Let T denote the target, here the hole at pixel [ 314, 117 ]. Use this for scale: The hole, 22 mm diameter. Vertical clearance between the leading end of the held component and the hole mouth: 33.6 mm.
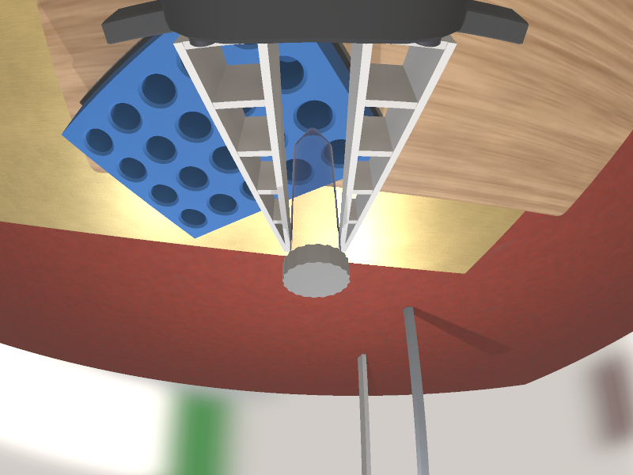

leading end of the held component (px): [312, 131]
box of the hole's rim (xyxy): [296, 102, 332, 131]
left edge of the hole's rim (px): [296, 117]
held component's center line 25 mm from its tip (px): [313, 162]
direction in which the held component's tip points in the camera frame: [-0.02, -0.79, 0.61]
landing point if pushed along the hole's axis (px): [312, 96]
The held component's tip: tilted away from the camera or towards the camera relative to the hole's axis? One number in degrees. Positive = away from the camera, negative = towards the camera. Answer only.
3
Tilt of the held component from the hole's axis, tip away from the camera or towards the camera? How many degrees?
3° away
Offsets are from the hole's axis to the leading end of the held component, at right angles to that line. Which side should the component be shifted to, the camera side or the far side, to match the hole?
The far side, 15 mm.
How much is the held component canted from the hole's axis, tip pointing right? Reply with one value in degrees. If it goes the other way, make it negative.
-1
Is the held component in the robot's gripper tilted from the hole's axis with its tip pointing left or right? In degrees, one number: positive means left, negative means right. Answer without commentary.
1
